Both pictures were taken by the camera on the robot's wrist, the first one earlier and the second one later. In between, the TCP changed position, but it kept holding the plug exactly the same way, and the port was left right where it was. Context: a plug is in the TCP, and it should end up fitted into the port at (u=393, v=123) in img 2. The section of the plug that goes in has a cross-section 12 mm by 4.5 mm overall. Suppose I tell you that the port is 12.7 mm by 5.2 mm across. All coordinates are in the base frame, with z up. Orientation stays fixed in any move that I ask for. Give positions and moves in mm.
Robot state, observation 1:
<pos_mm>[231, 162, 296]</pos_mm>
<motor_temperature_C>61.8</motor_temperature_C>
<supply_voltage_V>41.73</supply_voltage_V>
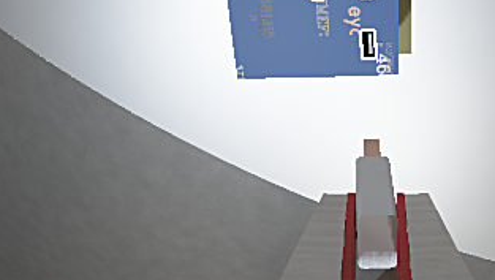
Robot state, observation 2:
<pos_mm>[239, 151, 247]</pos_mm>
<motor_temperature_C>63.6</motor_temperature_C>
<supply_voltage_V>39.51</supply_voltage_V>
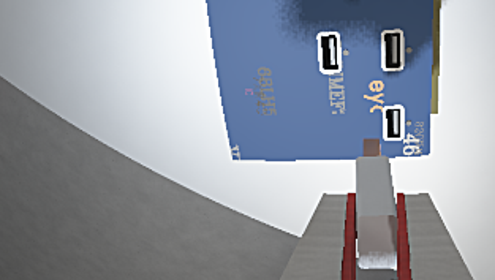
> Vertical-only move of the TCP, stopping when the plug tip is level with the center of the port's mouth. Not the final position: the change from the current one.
[0, 0, -38]
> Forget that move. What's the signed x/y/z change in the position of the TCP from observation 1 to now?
[8, -11, -49]
